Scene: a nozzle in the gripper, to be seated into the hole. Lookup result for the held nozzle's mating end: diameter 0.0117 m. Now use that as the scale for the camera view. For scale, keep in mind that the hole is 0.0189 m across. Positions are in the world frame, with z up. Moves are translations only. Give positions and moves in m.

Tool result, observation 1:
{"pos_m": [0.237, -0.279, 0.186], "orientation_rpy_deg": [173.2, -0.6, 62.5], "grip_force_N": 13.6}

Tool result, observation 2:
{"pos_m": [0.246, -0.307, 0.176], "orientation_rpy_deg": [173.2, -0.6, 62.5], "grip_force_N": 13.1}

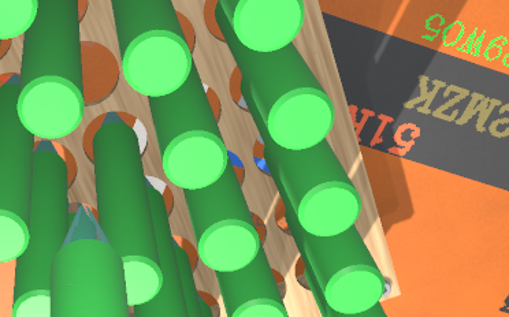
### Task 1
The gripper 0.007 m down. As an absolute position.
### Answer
[0.246, -0.307, 0.169]
